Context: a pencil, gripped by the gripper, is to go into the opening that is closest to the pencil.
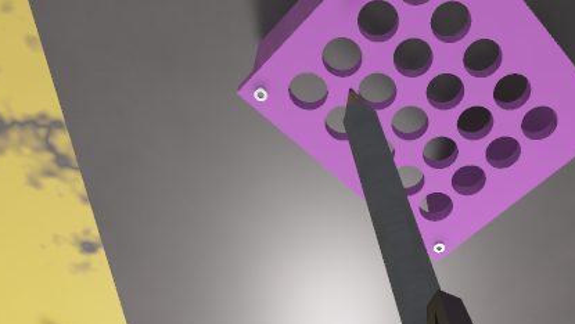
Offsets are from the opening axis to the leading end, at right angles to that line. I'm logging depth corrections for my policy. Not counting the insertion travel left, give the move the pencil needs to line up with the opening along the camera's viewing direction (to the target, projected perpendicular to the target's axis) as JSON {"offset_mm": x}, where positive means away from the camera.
{"offset_mm": -4.0}
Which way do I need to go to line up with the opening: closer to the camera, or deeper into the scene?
Closer to the camera.
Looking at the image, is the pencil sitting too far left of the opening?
No
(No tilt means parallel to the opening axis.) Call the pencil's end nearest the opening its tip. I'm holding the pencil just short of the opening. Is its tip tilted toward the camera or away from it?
Toward the camera.
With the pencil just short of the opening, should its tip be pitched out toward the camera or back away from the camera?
Back away from the camera
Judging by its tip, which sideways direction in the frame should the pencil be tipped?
Right
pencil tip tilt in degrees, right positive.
-8
